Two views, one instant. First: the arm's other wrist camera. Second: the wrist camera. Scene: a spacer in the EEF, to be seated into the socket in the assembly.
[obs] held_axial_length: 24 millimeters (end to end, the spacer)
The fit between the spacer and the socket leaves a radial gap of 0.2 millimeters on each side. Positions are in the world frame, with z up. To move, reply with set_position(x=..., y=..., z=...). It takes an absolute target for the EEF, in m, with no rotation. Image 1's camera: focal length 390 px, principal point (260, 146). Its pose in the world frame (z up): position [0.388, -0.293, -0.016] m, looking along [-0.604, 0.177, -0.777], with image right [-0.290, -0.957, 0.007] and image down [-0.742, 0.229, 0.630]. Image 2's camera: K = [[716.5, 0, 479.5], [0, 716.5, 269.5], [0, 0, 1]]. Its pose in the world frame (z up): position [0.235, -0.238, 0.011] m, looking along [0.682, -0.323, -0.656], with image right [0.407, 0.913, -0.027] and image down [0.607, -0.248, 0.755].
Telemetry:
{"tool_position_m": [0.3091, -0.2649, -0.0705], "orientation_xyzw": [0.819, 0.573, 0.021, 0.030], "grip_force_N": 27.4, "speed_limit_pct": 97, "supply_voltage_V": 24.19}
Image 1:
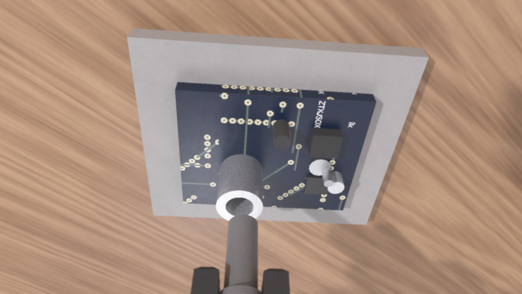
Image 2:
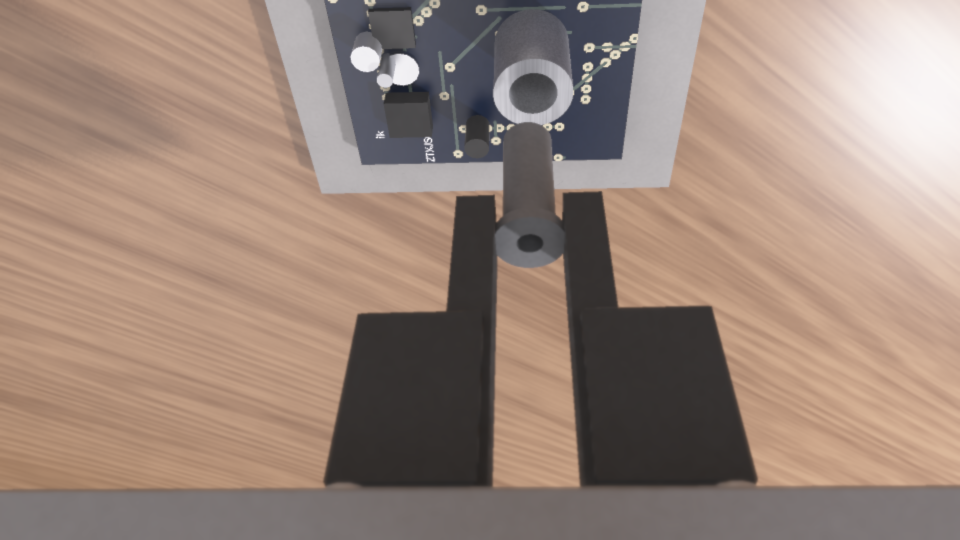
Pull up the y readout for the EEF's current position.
-0.2649
